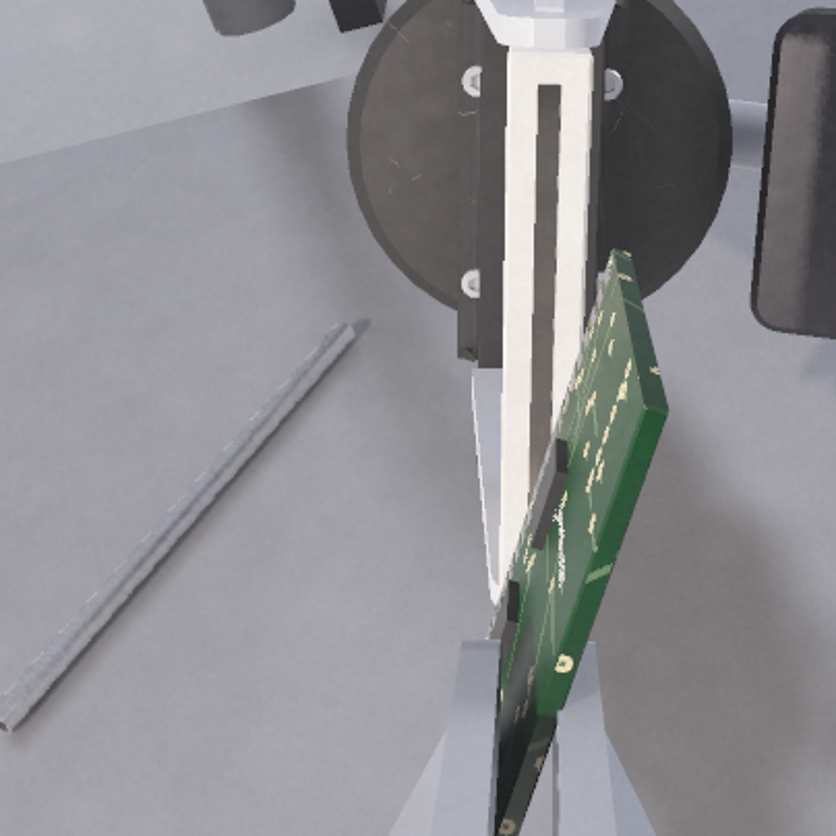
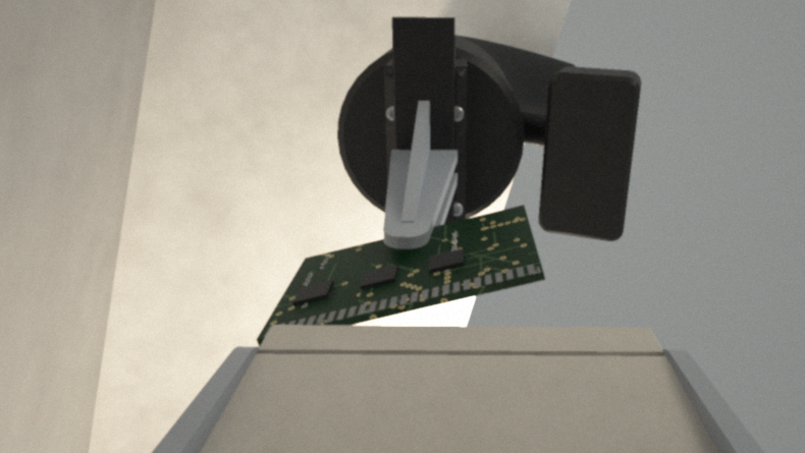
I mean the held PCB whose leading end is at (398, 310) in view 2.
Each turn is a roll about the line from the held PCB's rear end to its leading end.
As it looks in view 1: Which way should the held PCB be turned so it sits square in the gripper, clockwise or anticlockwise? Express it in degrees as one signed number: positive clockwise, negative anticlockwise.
-15

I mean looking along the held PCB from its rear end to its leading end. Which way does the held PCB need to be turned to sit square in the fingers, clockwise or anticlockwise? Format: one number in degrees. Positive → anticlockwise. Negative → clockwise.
15

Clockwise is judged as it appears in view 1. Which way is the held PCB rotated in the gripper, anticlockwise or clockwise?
clockwise

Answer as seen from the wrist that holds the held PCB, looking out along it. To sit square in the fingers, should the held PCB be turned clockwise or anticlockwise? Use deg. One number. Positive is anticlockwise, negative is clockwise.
15
